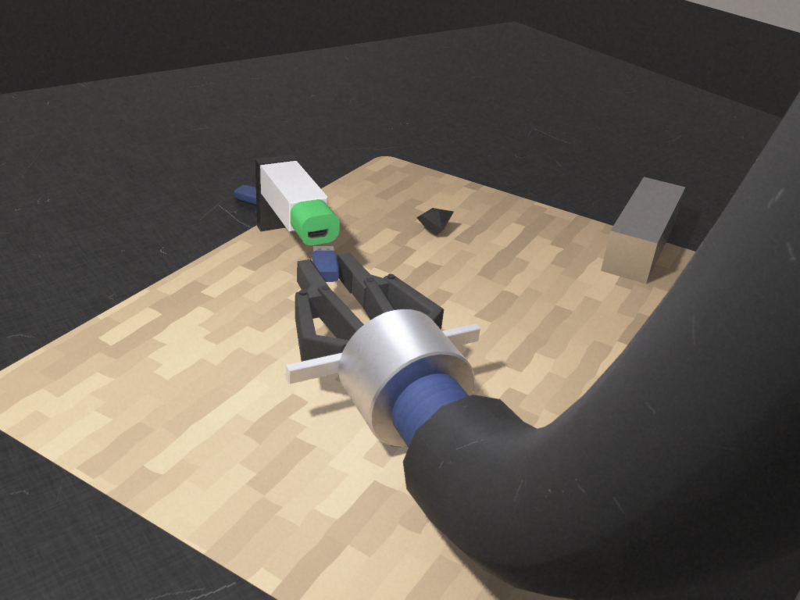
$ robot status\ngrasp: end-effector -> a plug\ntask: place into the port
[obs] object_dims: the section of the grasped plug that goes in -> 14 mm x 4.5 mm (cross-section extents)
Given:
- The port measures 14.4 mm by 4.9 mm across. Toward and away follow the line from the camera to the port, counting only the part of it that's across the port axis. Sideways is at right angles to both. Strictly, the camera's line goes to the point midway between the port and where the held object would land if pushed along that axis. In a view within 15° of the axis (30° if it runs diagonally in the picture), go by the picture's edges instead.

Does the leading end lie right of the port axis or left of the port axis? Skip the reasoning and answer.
Left

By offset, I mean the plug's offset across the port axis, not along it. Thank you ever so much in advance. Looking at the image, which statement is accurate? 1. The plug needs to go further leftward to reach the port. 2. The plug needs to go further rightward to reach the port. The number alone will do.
2

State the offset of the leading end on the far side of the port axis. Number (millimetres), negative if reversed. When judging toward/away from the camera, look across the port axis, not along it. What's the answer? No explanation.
5

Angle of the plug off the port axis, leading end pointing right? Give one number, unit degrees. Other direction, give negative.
15

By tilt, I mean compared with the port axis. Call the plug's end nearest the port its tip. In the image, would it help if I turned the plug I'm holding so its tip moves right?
No
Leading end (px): [323, 248]
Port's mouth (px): [318, 233]
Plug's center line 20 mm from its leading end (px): [325, 264]
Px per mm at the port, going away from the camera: 1.2
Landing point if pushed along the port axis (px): [317, 241]
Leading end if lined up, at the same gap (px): [323, 241]
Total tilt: 17 degrees
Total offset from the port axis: 6 mm
